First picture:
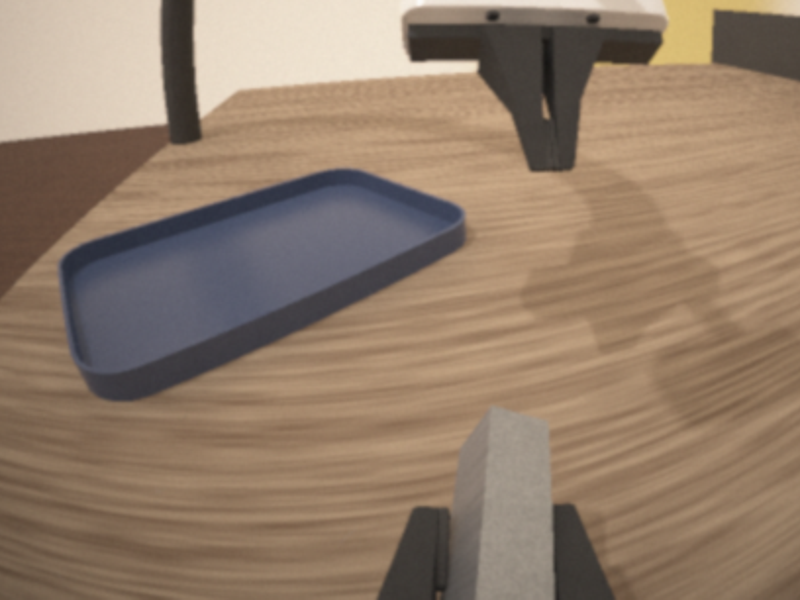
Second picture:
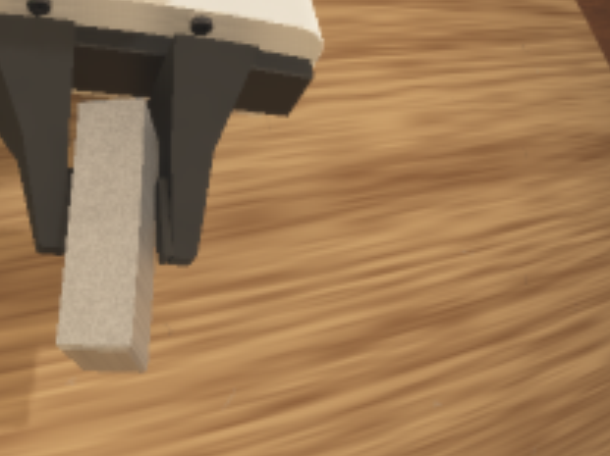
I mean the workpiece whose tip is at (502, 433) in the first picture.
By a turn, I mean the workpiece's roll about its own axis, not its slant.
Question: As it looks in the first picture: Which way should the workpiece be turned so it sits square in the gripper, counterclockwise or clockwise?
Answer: Counterclockwise
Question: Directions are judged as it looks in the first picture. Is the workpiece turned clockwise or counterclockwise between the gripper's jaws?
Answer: Clockwise
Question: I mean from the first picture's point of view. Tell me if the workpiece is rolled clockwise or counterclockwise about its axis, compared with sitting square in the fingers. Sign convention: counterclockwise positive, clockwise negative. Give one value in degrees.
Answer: -24
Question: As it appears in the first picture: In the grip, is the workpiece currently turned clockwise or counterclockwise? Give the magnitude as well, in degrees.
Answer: Clockwise, 24°
